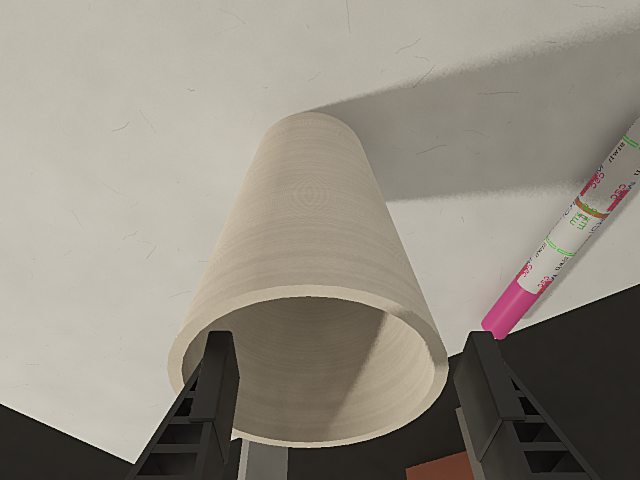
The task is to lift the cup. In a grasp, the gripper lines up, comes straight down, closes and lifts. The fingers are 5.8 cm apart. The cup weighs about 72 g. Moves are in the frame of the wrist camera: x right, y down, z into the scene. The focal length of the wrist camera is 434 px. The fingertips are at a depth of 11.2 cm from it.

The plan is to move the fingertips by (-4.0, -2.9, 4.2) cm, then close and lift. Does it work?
Yes.

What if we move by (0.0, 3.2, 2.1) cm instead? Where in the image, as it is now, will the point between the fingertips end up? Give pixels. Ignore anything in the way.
(344, 439)

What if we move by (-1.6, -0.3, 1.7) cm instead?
(292, 328)

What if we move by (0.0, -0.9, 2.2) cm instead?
(344, 308)

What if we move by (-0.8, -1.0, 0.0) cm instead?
(318, 316)

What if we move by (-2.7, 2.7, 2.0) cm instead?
(257, 425)

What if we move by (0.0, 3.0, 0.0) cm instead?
(348, 471)

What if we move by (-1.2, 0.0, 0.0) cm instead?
(303, 355)

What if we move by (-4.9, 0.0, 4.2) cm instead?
(204, 323)
